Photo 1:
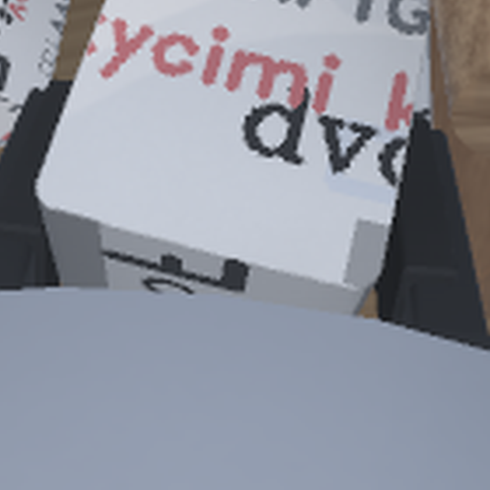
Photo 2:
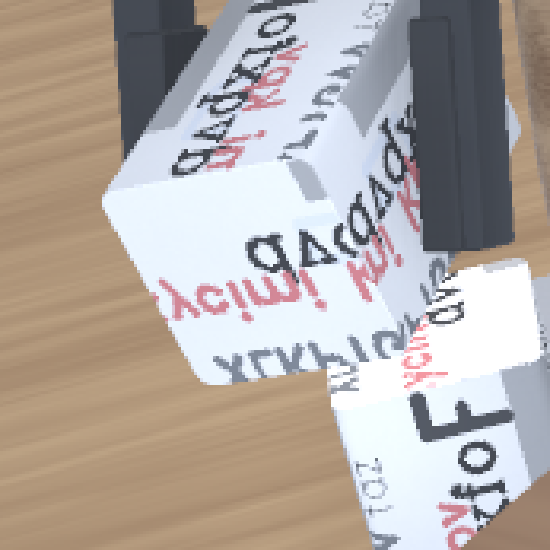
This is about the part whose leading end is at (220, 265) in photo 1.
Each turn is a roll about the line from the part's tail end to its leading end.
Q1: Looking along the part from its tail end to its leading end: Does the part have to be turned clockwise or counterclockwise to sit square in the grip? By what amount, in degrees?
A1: 9.1° counterclockwise
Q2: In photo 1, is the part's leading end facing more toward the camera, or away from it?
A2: away
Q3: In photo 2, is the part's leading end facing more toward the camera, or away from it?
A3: toward
